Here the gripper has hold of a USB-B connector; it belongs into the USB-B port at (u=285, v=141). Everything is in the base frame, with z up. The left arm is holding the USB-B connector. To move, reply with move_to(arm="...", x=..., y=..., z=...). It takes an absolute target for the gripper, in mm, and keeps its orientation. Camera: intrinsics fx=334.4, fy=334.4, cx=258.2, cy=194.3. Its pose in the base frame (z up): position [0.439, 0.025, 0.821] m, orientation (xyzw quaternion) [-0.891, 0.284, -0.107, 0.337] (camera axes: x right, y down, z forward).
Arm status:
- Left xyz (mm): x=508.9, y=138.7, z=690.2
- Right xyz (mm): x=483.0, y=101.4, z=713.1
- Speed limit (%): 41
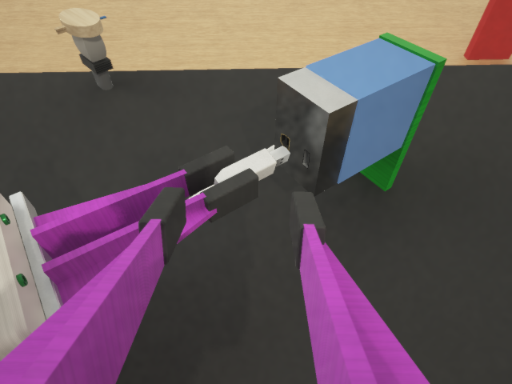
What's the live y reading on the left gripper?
138.7

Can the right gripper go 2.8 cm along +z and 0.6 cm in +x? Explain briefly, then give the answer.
Now at x=483.0, y=101.4, z=713.1
Move by x=6.0, y=0.0, z=28.0
x: 483.0 + 6.0 = 489.0
y: 101.4 + 0.0 = 101.4
z: 713.1 + 28.0 = 741.1
=> move_to(arm="right", x=489.0, y=101.4, z=741.1)
